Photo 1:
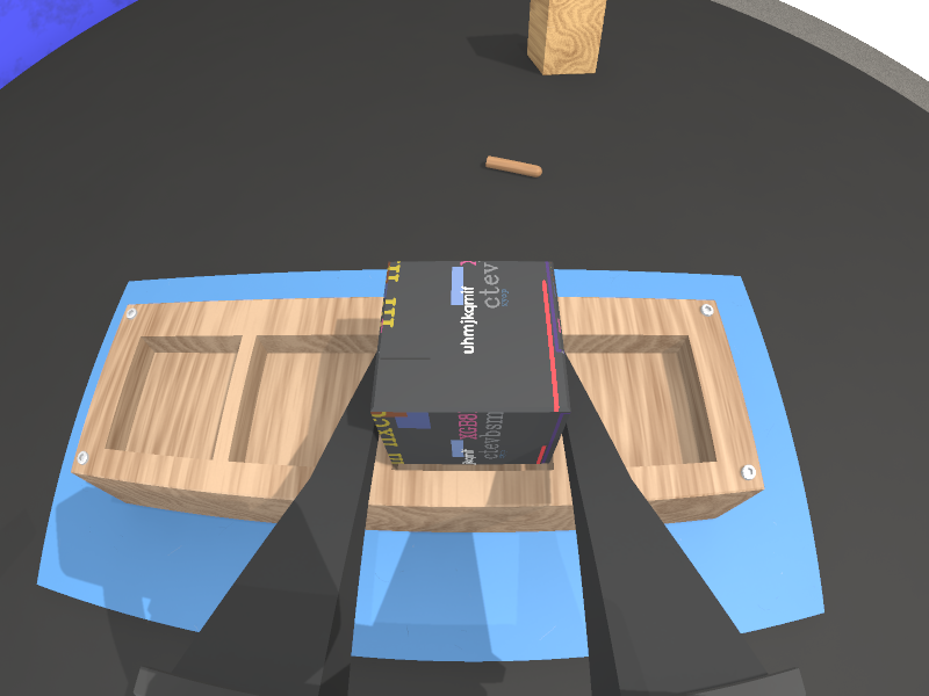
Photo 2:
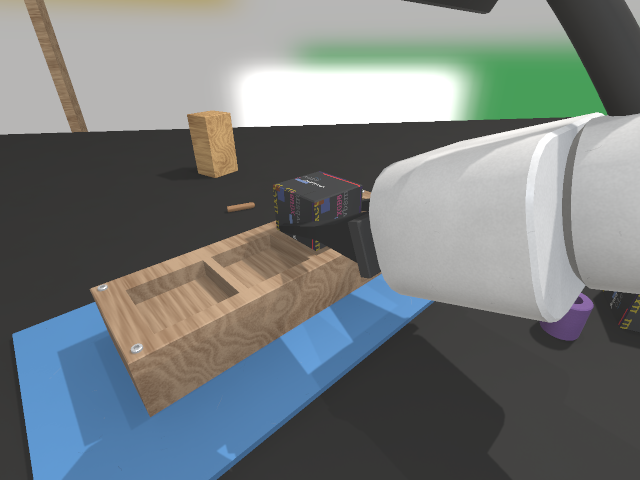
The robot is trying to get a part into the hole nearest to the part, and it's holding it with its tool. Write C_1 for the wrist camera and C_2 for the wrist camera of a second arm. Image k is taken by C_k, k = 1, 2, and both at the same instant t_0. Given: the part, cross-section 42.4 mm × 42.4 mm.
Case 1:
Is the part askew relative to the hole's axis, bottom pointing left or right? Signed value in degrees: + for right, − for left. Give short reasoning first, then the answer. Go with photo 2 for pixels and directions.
Bottom at x=318, y=230
30 mm back along its center line: x=317, y=190
If it were straight, that would be at x=317, y=190
The difference has a component of 0.2 px left
At about 1.49 px/mm, that's 0.2 / 1.49 = 0.1 mm
Its top leans asin(0.1 / 30) = 0° that way
Final answer: 0
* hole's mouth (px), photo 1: x=472, y=398
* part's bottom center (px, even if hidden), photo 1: x=470, y=395
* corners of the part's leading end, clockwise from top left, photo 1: x=404, y=336, x=536, y=336, x=545, y=461, x=395, y=461
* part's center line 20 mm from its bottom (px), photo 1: x=470, y=359
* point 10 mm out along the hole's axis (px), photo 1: x=472, y=381
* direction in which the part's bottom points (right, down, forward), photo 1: [0.01, 0.54, 0.84]
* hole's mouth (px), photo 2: x=319, y=232
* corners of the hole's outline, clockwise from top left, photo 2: x=275, y=231, x=321, y=213, x=363, y=233, x=316, y=255
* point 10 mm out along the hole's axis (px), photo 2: x=318, y=219
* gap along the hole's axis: 1.8 mm
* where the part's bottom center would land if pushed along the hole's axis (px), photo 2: x=318, y=232
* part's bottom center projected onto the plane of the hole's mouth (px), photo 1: x=470, y=398
